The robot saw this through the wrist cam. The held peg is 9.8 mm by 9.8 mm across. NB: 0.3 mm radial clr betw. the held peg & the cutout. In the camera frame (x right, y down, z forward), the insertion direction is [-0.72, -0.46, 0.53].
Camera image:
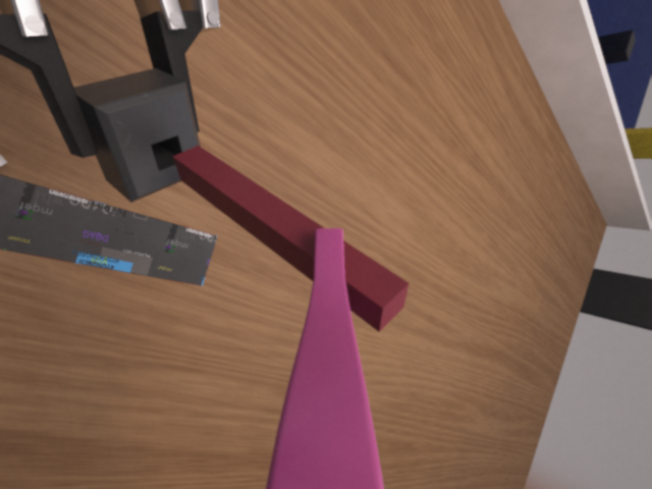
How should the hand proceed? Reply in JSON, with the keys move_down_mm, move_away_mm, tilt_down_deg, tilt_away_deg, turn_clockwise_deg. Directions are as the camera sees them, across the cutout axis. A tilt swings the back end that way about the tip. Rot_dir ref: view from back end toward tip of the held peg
{"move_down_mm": 1.3, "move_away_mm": -0.3, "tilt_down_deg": -2, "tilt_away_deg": -2, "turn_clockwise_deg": 4}
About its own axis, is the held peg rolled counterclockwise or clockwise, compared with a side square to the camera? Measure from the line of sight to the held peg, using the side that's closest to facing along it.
Clockwise
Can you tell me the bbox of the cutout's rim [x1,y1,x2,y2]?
[151, 135, 184, 171]
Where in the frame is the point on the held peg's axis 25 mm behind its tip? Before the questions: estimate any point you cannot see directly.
[232, 193]
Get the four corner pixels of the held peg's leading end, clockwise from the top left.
[172, 156], [198, 145], [204, 169], [180, 180]
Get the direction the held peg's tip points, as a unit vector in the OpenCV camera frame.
[-0.72, -0.49, 0.49]
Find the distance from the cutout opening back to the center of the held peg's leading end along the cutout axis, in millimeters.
12
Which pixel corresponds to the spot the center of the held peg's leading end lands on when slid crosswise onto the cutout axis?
[186, 165]
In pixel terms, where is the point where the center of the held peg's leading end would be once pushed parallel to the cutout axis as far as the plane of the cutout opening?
[171, 151]
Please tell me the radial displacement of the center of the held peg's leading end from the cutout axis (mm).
1
